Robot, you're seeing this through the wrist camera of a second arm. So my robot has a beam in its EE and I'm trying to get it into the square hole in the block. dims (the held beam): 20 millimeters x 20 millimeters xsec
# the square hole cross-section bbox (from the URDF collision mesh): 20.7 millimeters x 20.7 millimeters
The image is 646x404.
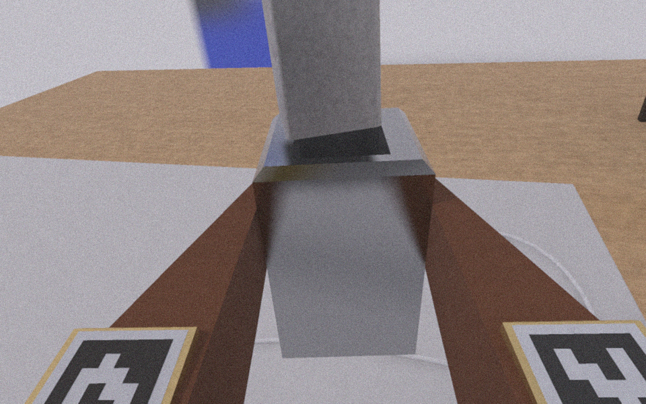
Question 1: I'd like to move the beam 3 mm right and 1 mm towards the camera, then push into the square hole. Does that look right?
No. Swing the beam's back end 2° right, pivoting on its leading end. Roll it 11° clockwise, as seen from its back end. Then make that move, and slide it straight in.
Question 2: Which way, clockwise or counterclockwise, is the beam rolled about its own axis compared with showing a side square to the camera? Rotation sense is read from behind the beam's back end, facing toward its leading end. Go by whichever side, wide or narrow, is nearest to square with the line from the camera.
Counterclockwise
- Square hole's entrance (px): [339, 136]
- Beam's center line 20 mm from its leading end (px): [317, 19]
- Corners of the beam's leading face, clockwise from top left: [278, 110], [358, 98], [383, 125], [286, 141]
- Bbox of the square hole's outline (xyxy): [290, 118, 390, 159]
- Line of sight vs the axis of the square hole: 67°
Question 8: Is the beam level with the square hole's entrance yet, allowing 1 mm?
No
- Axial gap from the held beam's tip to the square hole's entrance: 5 mm
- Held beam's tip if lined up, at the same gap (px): [338, 117]
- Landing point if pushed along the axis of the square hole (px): [327, 136]
